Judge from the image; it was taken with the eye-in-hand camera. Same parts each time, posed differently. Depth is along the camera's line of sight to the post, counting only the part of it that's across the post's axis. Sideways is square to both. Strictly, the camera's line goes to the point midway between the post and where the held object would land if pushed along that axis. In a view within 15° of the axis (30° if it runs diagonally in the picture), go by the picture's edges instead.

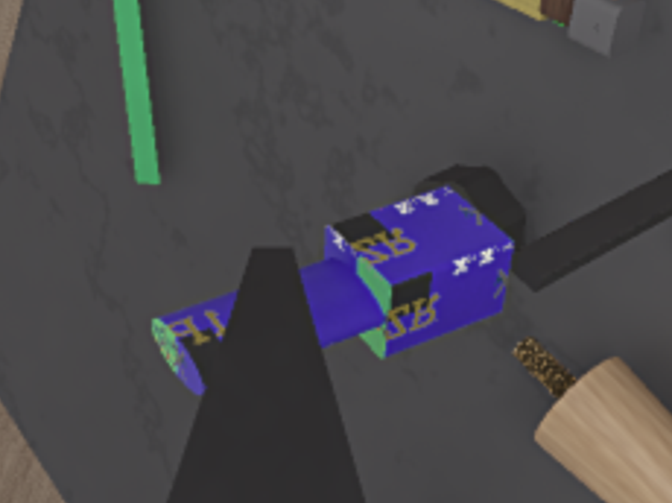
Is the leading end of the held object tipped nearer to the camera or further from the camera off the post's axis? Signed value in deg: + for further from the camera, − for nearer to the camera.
-8
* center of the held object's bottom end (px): (474, 248)
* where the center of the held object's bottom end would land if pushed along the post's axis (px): (512, 228)

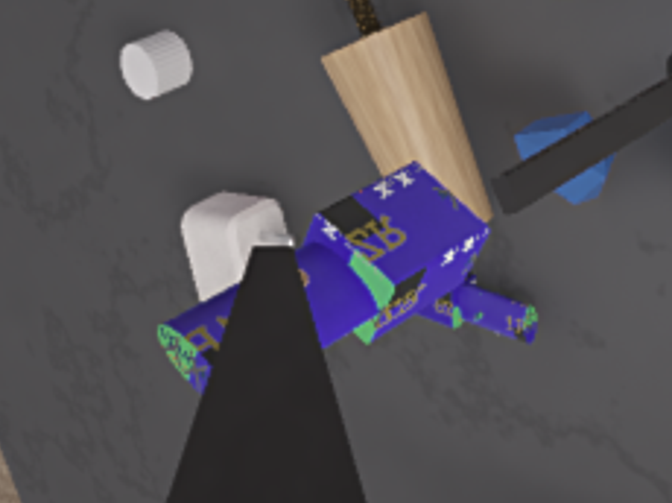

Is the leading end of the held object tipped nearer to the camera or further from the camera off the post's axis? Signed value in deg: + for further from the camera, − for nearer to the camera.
0
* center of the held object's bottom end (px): (438, 222)
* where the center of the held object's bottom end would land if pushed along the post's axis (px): (504, 183)

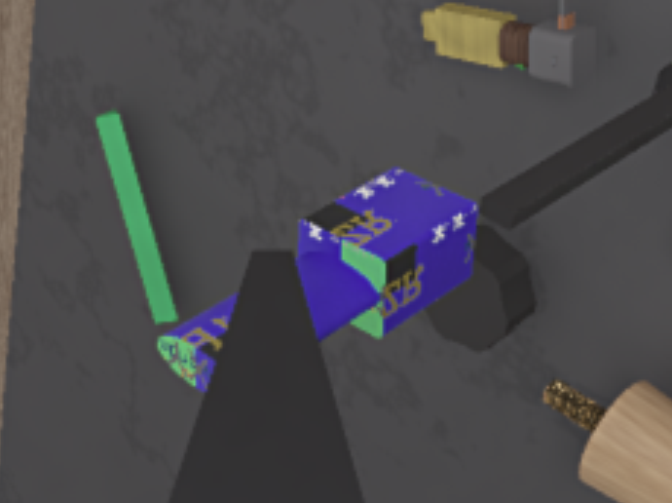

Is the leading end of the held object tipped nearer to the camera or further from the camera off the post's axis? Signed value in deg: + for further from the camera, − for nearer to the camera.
1
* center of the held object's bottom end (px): (432, 221)
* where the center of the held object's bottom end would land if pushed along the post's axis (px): (487, 189)

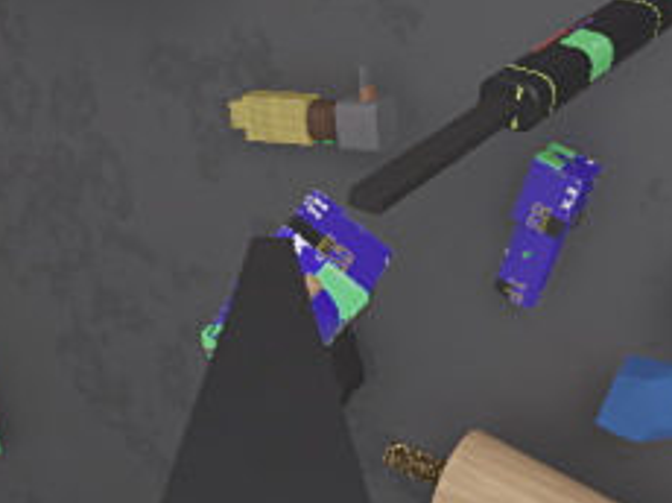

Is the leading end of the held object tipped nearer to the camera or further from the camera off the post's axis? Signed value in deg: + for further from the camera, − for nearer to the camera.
20
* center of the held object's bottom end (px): (329, 249)
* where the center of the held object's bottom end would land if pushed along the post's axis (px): (377, 215)

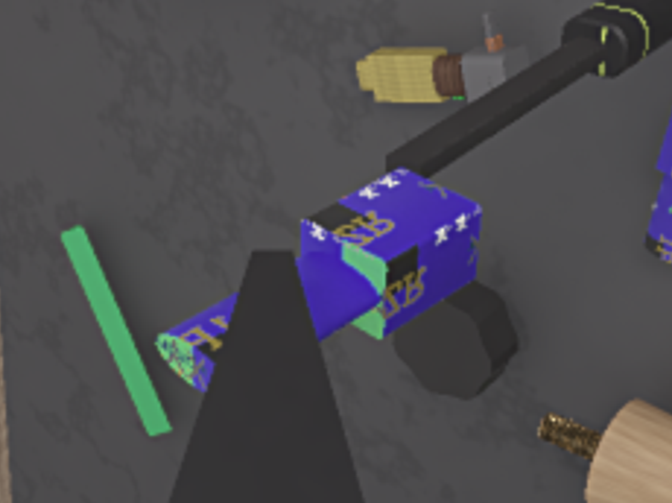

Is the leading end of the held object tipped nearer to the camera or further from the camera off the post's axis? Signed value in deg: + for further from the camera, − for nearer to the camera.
-3
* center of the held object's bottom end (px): (437, 222)
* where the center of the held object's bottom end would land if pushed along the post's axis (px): (440, 220)

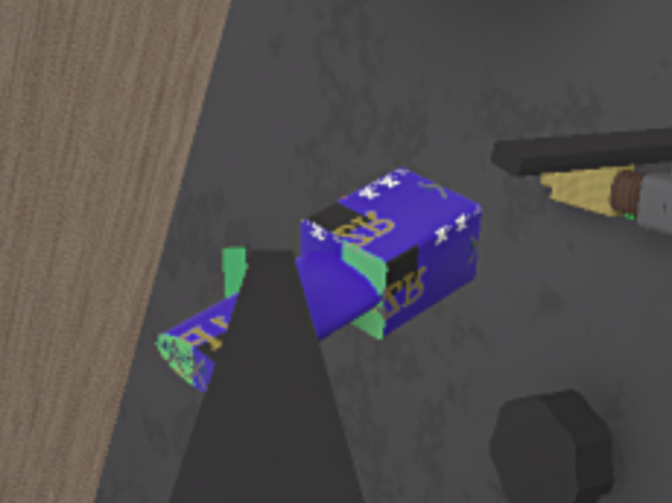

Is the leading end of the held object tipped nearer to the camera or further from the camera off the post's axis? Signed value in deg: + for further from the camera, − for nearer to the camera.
6
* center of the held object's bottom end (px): (437, 222)
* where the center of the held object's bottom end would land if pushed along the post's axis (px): (493, 216)

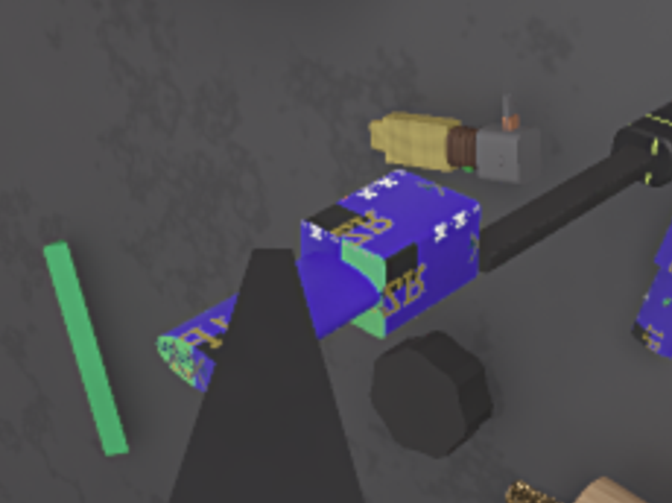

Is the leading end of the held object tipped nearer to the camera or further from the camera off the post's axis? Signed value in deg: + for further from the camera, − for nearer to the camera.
-6
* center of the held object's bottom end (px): (437, 222)
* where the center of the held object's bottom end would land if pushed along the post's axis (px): (484, 197)

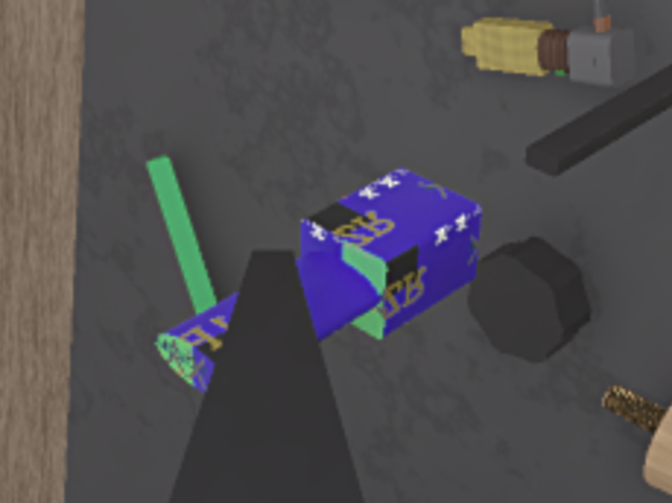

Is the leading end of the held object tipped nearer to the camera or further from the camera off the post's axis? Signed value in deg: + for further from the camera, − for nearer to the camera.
0
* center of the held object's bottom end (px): (437, 222)
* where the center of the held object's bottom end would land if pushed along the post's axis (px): (541, 161)
